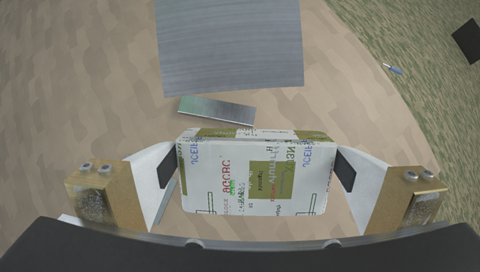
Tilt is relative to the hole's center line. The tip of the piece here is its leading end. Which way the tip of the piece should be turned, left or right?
It should be turned to the left.

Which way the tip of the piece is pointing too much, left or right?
It points too much to the right.

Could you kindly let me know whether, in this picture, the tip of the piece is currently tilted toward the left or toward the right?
The tip is tilted toward the right.

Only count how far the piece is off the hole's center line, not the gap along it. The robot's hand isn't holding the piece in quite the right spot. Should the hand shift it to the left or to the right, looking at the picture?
It should shift it to the right.

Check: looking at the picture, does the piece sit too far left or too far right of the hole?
Too far left

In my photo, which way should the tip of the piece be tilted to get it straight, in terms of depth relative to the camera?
Toward the camera

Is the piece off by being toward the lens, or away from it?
Toward the lens, 6.8 mm.

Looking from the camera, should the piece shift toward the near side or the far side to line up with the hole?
Far side
